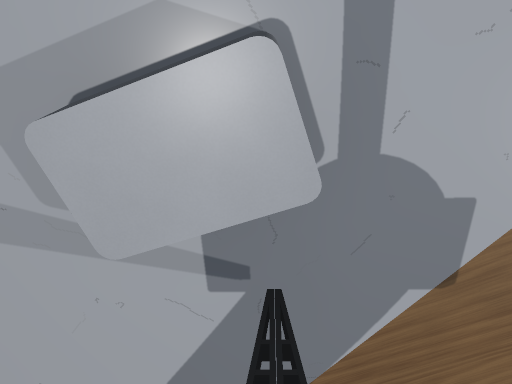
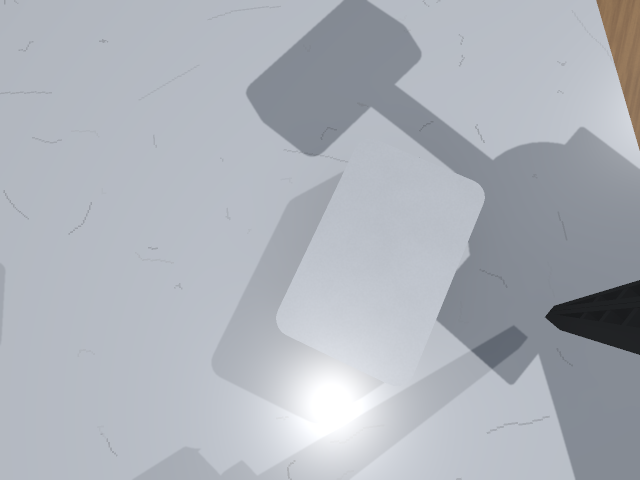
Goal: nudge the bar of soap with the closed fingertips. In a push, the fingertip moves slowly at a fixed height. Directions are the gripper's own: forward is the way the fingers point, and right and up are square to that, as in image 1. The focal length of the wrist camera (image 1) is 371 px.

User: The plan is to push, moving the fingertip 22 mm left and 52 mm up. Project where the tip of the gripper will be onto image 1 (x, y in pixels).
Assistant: (208, 182)

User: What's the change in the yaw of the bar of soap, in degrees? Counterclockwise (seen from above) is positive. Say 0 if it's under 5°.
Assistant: 0
